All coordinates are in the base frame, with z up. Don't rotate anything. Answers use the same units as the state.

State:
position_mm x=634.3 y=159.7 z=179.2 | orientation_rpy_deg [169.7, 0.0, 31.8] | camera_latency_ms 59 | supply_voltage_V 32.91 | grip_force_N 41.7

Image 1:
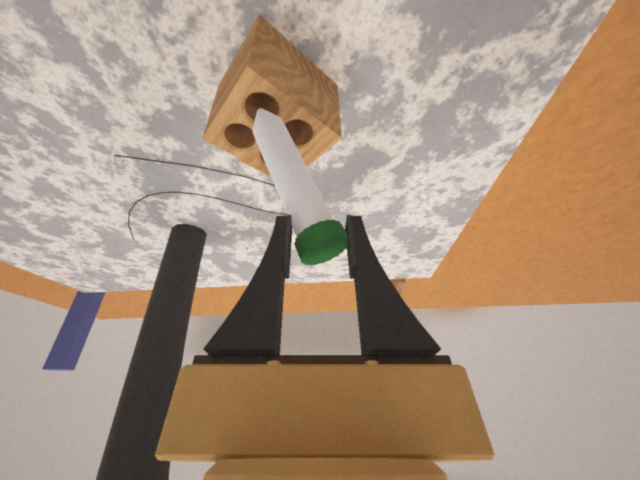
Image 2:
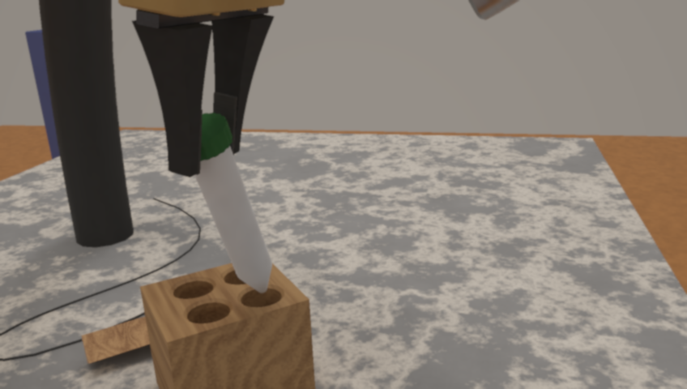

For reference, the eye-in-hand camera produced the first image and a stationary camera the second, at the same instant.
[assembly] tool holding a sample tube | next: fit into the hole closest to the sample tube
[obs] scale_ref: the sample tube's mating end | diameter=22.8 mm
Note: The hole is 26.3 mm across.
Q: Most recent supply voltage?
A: 32.91 V
